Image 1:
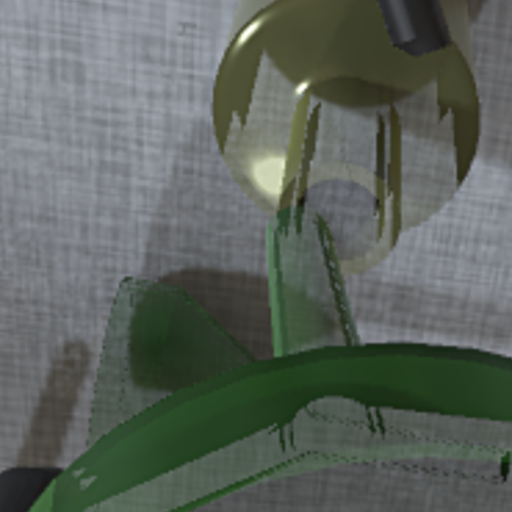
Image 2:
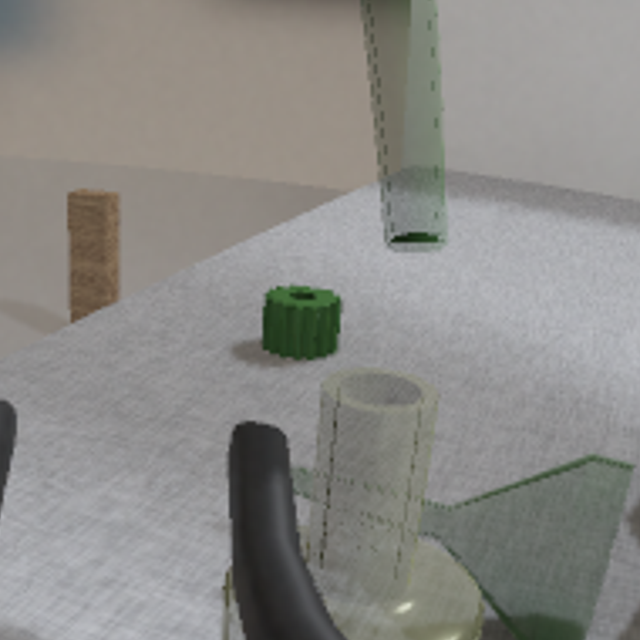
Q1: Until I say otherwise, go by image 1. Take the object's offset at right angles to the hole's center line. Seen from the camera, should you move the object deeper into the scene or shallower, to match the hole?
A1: Deeper

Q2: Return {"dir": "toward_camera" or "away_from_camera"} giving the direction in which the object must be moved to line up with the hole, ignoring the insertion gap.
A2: {"dir": "away_from_camera"}

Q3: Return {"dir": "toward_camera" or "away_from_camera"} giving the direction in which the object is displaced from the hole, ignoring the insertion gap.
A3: {"dir": "toward_camera"}

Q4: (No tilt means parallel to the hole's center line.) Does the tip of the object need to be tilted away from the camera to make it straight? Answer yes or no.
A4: no

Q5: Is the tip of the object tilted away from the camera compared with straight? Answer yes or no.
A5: yes

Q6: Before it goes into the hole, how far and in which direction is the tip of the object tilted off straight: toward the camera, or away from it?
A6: 3.7° away from the camera

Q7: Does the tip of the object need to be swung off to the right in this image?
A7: Yes.

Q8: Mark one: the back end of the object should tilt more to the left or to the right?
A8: left

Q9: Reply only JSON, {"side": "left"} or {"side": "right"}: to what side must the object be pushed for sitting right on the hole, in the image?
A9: {"side": "right"}

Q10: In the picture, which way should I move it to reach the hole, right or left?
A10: right
